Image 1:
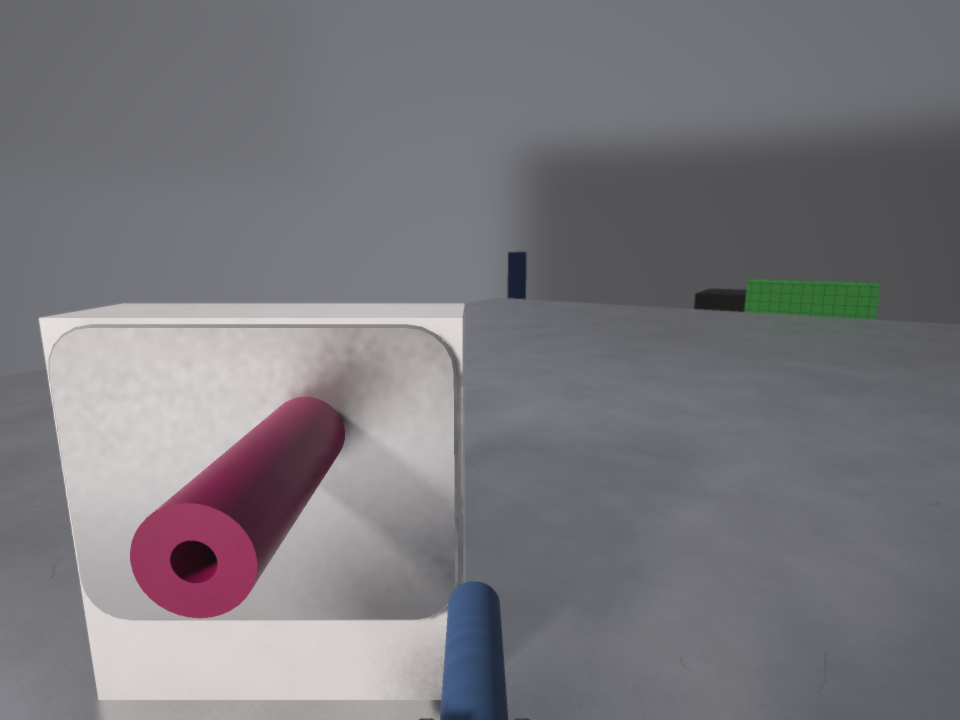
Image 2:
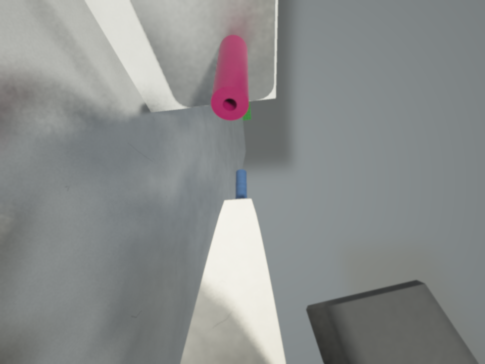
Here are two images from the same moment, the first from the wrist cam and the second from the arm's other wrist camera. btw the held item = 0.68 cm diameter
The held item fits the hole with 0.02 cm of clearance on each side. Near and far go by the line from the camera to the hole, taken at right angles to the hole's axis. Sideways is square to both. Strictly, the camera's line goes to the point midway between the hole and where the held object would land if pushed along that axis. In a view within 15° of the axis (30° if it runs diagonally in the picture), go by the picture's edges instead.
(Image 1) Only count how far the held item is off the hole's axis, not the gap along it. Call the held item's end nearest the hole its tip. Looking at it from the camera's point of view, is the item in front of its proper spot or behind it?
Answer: front
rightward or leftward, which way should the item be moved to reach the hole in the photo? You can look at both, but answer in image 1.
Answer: leftward
